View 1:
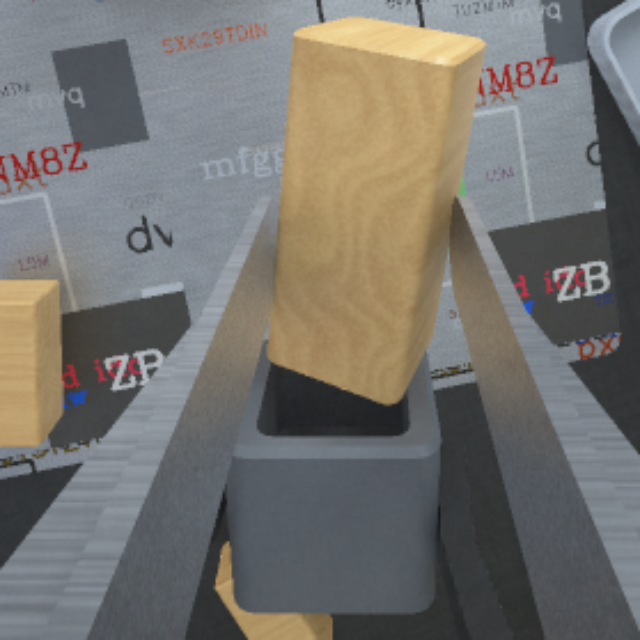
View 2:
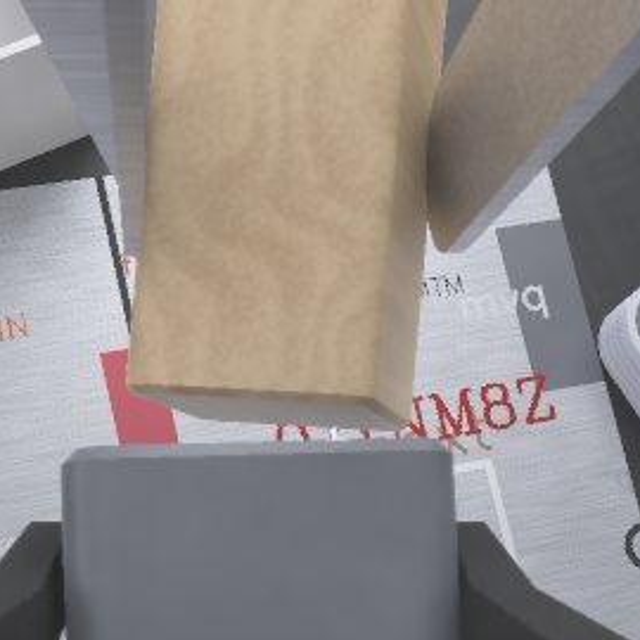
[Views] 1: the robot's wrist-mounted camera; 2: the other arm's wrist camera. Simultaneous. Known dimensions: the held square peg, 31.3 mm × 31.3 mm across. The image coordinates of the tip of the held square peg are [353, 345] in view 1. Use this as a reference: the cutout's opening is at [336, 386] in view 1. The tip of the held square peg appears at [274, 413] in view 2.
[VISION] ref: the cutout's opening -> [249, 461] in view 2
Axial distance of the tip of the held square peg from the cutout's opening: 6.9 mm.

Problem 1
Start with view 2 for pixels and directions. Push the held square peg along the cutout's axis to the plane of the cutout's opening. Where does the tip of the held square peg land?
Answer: [276, 466]
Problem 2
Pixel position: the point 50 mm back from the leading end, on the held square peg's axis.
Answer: [307, 25]
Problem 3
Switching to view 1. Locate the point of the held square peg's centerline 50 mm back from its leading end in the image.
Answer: [381, 143]
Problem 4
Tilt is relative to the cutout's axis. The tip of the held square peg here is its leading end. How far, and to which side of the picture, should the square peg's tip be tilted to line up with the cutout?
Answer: 7° to the right
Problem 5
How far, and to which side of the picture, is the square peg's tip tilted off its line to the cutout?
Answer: 7° to the left
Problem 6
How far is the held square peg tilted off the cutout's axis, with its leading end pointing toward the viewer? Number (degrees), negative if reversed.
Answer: -4
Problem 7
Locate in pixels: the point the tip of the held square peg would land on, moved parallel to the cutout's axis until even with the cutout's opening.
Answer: [354, 371]
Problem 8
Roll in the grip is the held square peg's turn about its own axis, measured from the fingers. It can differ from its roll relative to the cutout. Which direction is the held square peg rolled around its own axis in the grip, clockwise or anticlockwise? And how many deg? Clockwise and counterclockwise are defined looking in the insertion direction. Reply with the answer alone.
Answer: clockwise, 21°
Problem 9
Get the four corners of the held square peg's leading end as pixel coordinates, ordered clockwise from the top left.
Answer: [323, 296], [431, 332], [392, 407], [267, 360]
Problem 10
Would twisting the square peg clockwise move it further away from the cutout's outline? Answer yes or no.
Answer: Yes
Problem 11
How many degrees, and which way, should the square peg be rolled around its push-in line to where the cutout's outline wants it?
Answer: 21° counterclockwise.
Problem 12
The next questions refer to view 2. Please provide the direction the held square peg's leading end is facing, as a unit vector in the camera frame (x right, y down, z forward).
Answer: [-0.09, 1.00, 0.02]
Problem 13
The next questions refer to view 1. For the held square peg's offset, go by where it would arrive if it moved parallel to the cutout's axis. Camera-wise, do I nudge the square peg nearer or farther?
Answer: nearer
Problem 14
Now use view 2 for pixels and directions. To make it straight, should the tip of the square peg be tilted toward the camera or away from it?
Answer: The tip should be tilted 3° toward the camera.
